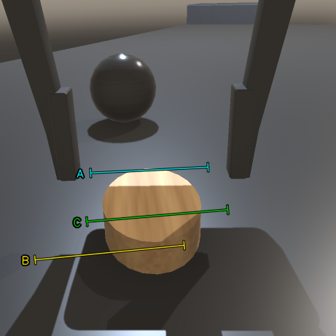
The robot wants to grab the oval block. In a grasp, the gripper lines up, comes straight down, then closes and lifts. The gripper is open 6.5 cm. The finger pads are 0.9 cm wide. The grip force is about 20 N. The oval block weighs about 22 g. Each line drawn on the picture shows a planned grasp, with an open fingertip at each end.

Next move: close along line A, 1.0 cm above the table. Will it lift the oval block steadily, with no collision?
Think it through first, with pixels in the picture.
Open fingertips: (90, 172) and (208, 167)
Way in: clear.
Between the pads: nothing. They close 0.5 cm to the side of it.
Answer: No.
